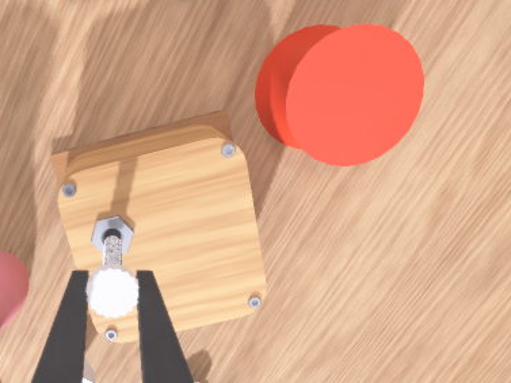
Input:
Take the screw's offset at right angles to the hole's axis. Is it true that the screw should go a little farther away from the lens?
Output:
No

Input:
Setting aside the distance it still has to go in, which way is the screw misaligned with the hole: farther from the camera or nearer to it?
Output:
Farther

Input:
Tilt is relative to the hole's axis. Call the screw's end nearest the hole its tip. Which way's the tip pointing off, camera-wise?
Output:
Away from the camera.

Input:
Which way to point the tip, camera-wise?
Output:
Toward the camera.

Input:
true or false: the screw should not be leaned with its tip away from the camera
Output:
true
